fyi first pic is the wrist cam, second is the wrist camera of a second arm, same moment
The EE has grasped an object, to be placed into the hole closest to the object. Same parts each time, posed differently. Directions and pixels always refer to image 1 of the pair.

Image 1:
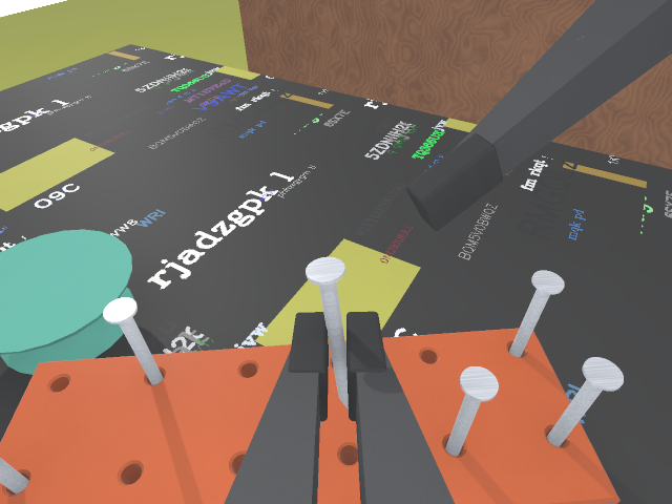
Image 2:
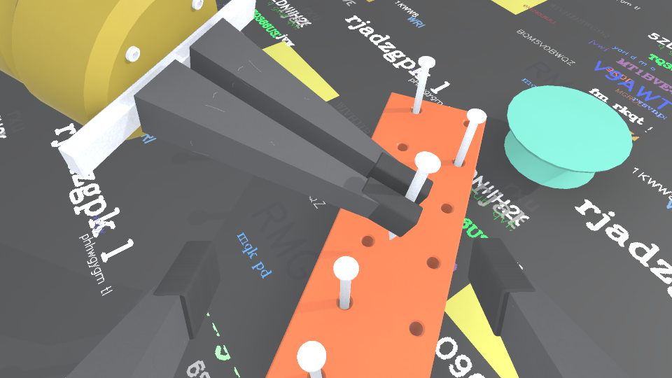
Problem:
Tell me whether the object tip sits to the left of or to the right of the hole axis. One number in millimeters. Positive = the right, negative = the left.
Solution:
-0.8
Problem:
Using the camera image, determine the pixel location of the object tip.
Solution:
(347, 407)

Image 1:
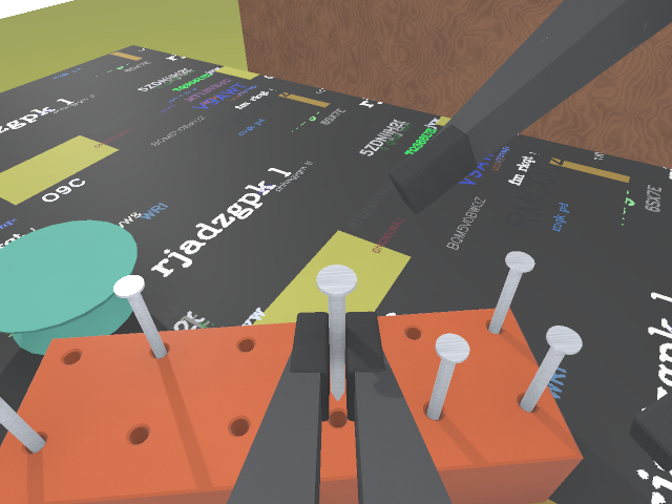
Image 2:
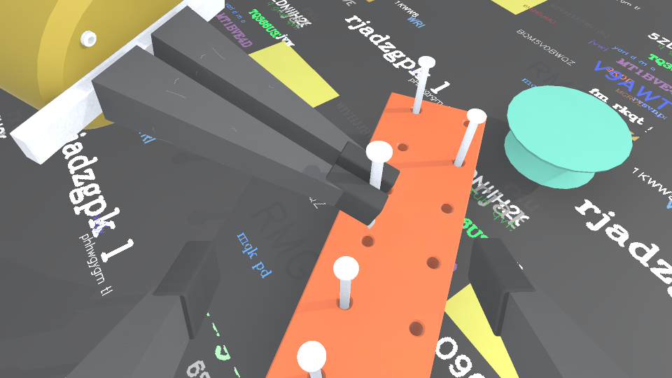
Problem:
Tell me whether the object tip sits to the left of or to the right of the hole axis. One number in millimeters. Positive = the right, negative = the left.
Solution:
0.0
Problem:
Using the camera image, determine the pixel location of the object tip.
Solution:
(337, 400)

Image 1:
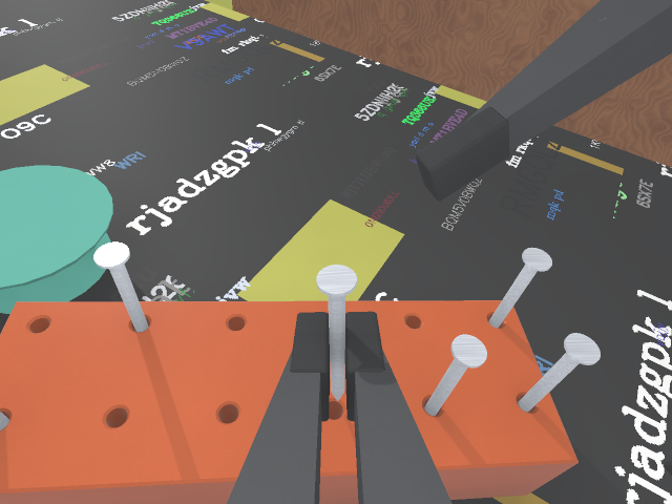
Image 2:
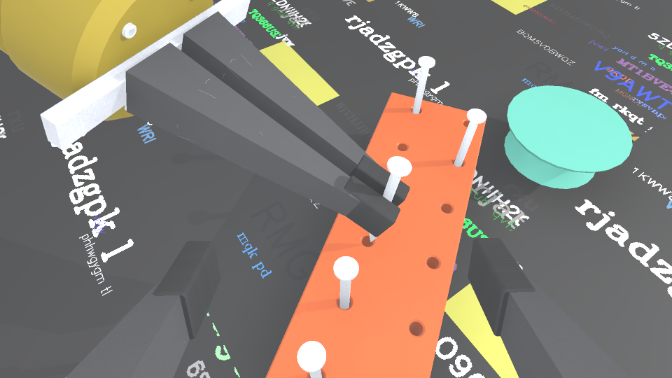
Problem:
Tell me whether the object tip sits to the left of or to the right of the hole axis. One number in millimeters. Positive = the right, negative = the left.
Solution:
0.5
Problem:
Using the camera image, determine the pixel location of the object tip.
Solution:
(337, 400)

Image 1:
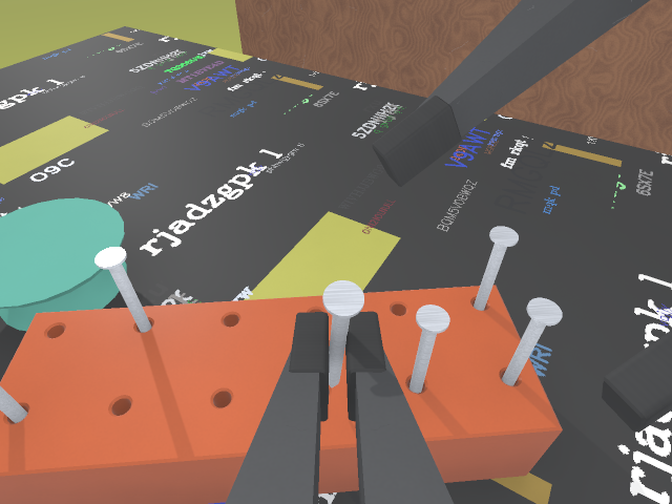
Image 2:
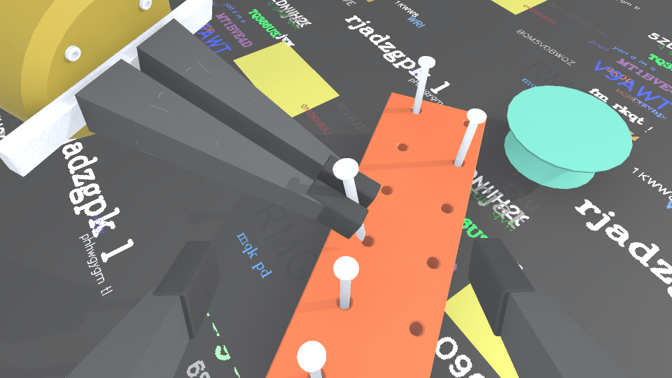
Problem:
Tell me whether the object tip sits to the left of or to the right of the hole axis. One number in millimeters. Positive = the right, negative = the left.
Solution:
3.6
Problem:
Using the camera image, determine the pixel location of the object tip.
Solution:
(331, 386)

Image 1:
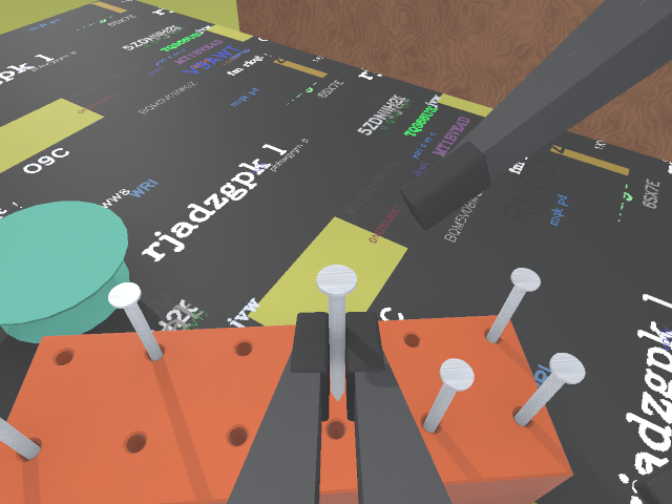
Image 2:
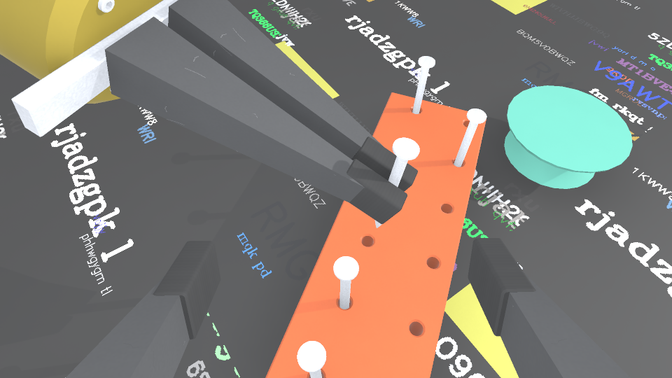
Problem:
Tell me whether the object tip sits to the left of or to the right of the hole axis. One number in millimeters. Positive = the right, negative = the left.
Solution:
-0.5
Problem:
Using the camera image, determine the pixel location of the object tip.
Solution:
(337, 400)

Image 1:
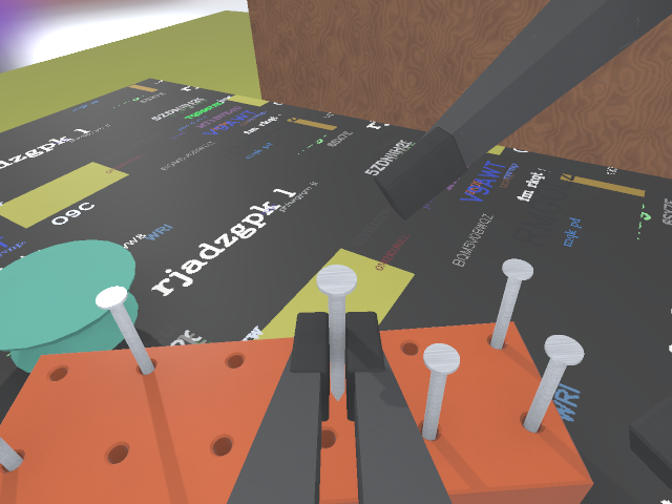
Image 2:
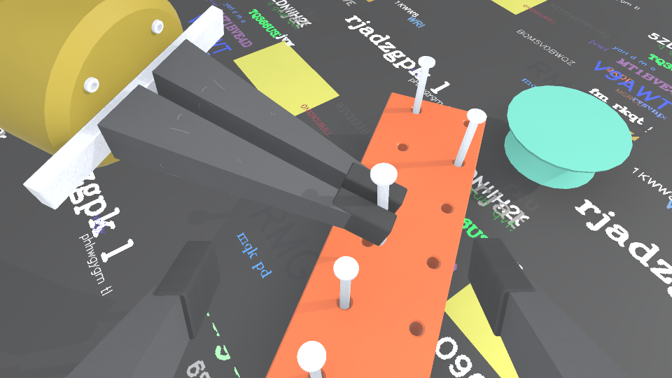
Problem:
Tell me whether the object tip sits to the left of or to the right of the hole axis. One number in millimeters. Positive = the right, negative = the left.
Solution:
4.5
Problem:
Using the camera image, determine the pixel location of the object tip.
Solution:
(337, 400)
